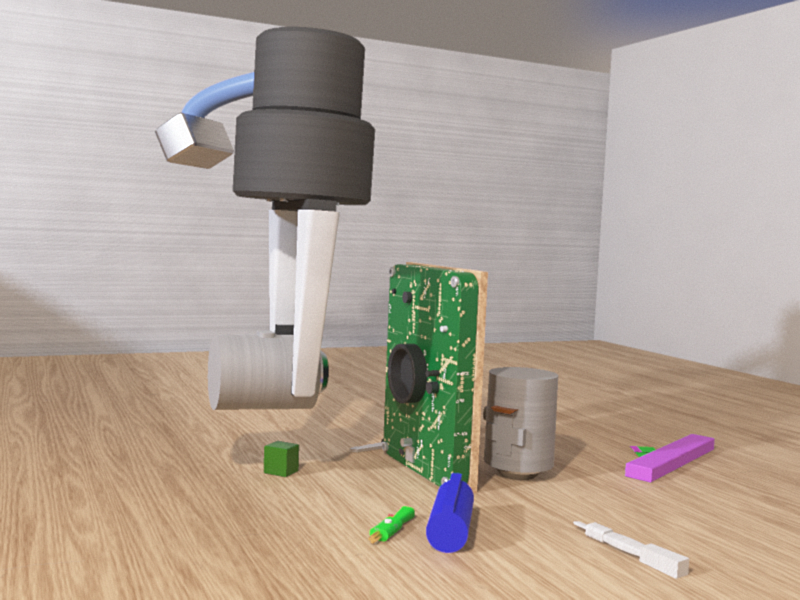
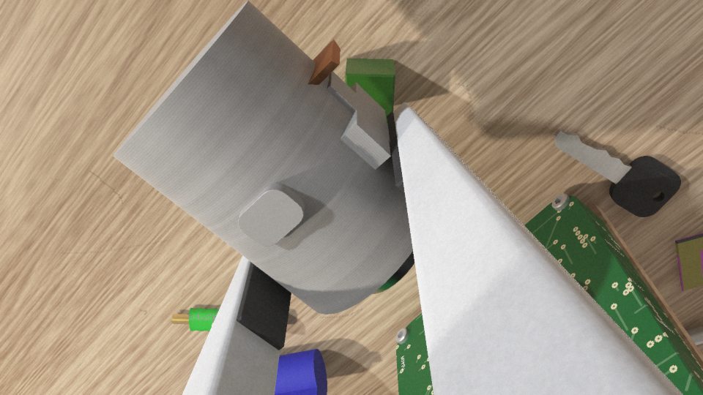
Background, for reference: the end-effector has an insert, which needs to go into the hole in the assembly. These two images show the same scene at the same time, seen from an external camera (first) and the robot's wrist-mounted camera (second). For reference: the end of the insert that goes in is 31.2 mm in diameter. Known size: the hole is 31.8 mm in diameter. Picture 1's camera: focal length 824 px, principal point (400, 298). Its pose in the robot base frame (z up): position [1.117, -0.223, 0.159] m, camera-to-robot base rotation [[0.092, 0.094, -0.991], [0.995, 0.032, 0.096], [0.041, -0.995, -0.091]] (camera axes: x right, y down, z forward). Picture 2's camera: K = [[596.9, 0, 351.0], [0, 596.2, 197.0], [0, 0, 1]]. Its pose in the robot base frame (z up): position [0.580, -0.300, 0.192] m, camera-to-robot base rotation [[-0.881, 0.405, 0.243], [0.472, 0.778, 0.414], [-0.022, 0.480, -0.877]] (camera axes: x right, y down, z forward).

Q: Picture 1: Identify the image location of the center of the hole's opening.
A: (400, 373)
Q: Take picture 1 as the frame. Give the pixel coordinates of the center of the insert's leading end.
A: (323, 371)
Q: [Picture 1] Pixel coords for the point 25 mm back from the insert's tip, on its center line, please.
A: (283, 371)
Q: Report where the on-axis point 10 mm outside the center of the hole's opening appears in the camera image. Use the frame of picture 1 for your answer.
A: (386, 374)
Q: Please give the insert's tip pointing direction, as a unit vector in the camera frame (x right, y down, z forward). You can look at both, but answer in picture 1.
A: [0.92, 0.03, 0.38]
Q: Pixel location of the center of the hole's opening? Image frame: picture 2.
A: (503, 361)
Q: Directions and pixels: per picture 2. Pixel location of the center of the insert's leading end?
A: (392, 256)
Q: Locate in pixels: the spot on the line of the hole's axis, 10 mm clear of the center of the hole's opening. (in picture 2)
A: (479, 344)
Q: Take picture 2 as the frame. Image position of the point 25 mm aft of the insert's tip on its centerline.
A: (320, 196)
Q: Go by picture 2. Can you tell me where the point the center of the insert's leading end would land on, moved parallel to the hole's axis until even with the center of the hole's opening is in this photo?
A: (524, 353)
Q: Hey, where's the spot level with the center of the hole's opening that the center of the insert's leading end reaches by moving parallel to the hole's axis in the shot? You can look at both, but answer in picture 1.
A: (395, 368)
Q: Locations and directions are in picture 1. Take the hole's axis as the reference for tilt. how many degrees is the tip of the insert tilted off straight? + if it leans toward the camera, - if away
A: +4°
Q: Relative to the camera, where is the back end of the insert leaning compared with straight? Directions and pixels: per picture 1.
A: Away from the camera
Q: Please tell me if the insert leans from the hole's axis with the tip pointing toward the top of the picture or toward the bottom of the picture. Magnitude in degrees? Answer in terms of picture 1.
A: 3 degrees down
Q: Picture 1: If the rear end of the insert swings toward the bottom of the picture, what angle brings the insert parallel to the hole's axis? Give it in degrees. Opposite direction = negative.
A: 3
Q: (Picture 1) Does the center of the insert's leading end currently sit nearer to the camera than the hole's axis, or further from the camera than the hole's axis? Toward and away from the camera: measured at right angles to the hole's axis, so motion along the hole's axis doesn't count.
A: Further
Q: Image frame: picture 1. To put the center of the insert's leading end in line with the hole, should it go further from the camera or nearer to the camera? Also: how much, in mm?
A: 6.4 mm nearer
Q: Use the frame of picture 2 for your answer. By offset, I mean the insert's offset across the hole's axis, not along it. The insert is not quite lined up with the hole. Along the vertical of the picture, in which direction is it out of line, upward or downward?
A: Upward
